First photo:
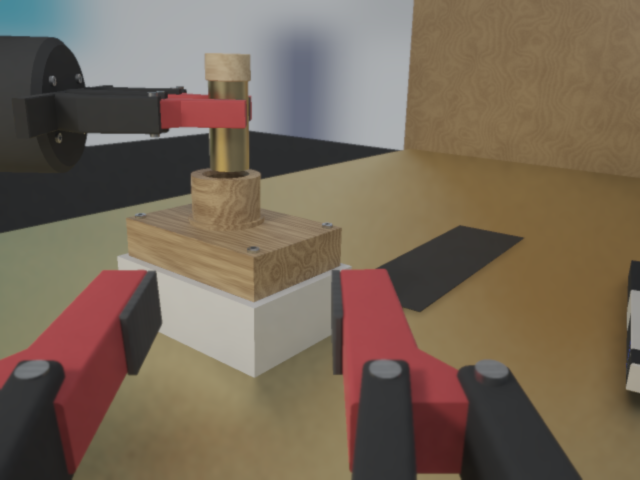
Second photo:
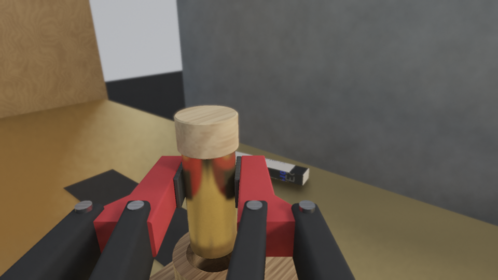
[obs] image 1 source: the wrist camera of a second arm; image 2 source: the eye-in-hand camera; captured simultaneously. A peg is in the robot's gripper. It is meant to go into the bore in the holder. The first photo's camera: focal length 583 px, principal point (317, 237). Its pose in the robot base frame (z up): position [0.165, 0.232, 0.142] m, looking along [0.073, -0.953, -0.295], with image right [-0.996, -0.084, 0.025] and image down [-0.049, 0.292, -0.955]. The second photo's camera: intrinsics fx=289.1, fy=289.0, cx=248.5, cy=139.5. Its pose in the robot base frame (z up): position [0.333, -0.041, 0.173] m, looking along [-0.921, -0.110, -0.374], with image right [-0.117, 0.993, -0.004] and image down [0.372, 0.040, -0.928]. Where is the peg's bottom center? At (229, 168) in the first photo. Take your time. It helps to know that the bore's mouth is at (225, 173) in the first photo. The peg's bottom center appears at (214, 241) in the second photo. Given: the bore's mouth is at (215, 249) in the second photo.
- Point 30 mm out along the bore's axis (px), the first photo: (224, 115)
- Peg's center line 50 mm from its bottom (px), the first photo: (227, 69)
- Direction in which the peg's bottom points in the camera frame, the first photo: [-0.03, 0.96, 0.29]
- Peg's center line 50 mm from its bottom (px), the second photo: (207, 133)
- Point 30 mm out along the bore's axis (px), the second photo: (211, 189)
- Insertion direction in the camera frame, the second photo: [0.00, 0.93, 0.37]
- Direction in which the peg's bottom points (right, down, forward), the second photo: [0.00, 0.93, 0.37]
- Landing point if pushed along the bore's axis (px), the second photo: (214, 246)
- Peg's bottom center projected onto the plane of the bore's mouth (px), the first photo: (229, 173)
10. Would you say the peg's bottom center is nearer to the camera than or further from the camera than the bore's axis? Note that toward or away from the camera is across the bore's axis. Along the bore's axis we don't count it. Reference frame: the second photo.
Further
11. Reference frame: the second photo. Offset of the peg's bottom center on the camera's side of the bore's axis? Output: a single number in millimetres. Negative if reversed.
-2.1
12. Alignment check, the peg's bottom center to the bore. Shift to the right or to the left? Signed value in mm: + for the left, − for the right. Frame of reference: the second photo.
-0.4
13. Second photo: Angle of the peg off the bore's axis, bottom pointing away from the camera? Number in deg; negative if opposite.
0
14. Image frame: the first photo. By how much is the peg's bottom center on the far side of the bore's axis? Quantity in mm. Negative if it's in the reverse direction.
0.4
